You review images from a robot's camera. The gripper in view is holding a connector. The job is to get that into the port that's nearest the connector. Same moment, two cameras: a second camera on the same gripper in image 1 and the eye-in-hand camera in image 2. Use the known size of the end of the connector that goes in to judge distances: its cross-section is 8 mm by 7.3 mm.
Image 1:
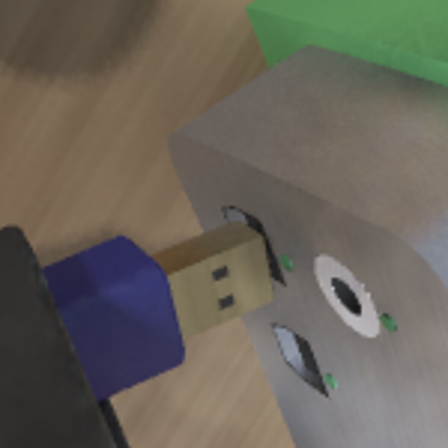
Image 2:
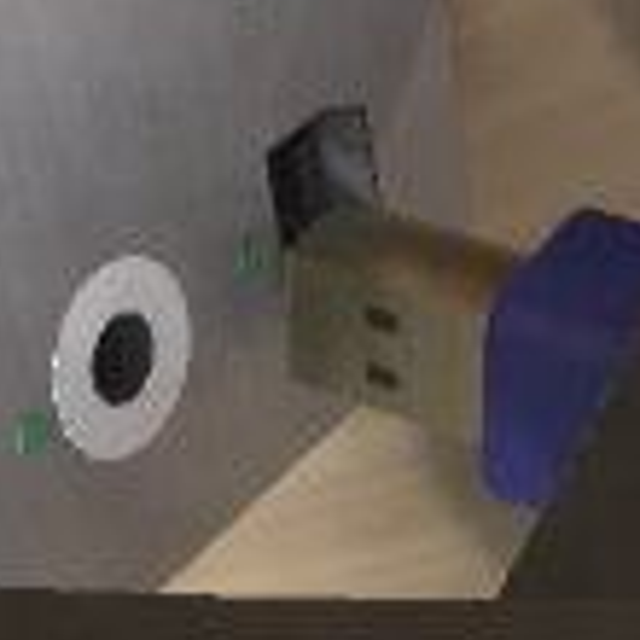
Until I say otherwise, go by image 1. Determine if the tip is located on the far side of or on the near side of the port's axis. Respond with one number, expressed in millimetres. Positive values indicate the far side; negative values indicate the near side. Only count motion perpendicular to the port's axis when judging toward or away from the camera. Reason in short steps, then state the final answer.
Image 1: tip at [253, 255], port at [252, 241]
Image 2: tip at [320, 278], port at [327, 195]
Let g be the gap along the axis, d the offset away from image 1's camera, and s the offset downward in image 1
s ≈ 1.2 mm
In image 1 it looks 0.8 mm out along the axis: 0.94 g + 0.33 d = 0.8
In image 2 it looks 4.3 mm across the axis (down is positive): -0.94 d - 0.35 s = 4.3
Solving: g = 2.6 mm, d = -5.0 mm
=> -5.0

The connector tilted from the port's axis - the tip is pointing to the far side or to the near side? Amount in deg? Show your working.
If it were straight, the connector would be seen about 71° from end-on
It's seen about 69° from end-on
Its back end leans 71 - 69 = 2° to the near side, so its tip points to the far side
=> far side, 2°

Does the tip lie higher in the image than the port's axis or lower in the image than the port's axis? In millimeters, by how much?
lower, 1.2 mm

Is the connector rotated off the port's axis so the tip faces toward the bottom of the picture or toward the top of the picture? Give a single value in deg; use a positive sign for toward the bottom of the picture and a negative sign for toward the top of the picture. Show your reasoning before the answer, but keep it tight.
Tip at [253, 255]
20 mm back along its center line: [87, 326]
If it were straight, that would be at [105, 361]
The difference has a component of 38.8 px toward the top of the picture
At about 9.64 px/mm, that's 38.8 / 9.64 = 4.0 mm
Its back end leans asin(4.0 / 20) = 12° that way, so its tip points toward the bottom of the picture
=> 12

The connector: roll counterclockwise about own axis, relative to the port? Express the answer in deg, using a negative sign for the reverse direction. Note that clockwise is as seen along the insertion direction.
0
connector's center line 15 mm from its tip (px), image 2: [585, 365]
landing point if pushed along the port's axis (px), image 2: [280, 269]
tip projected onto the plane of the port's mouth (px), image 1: [271, 242]
